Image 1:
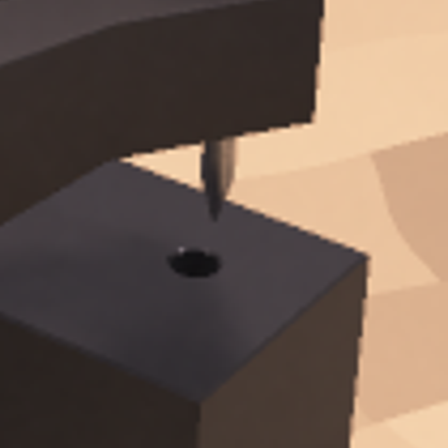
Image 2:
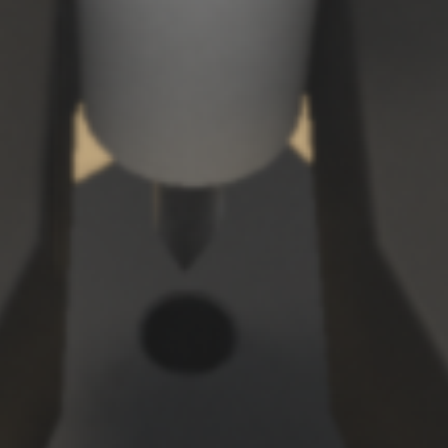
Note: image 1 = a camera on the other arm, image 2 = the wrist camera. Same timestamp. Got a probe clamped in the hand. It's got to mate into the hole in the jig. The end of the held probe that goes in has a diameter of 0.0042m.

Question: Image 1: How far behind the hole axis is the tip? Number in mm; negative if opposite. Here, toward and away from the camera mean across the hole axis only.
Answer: +1

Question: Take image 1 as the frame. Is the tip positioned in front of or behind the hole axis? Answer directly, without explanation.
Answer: Behind
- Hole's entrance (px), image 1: (195, 261)
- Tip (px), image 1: (214, 219)
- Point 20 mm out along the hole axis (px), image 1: (204, 121)
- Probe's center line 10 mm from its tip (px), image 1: (219, 149)
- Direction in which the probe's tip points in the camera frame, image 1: [-0.03, 0.85, 0.53]
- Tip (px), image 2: (184, 266)
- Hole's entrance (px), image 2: (188, 332)
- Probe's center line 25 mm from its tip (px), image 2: (193, 46)
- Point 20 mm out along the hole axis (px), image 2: (195, 184)
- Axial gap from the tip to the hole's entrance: 6 mm
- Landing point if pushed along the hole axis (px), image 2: (183, 304)
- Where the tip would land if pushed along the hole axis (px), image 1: (211, 257)

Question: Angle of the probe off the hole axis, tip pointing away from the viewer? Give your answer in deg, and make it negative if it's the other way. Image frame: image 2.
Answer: 0
